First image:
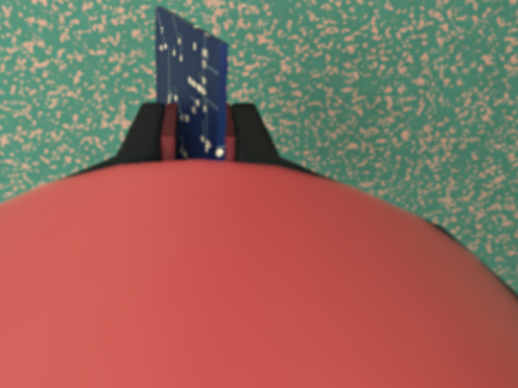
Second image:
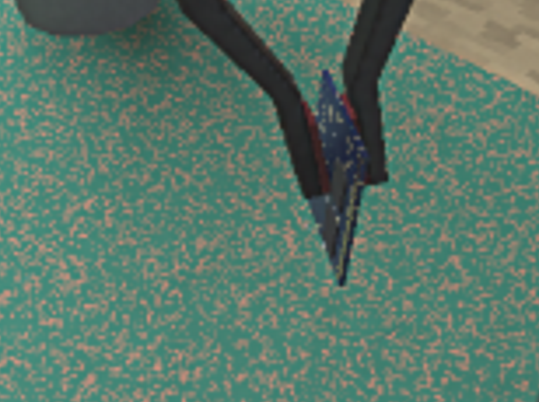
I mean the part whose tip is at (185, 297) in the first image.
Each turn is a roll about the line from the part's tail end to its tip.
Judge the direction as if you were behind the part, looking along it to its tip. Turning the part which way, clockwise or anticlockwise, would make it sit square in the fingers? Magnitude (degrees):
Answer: clockwise, 19.9 deg

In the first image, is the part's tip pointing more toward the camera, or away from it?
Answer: away

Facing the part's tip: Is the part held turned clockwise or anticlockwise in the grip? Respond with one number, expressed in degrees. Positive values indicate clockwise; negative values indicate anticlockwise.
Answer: 19.9

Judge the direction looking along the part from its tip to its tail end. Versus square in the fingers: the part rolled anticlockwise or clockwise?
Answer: clockwise

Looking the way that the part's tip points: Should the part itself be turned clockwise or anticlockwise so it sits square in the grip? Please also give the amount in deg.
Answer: clockwise, 19.9 deg
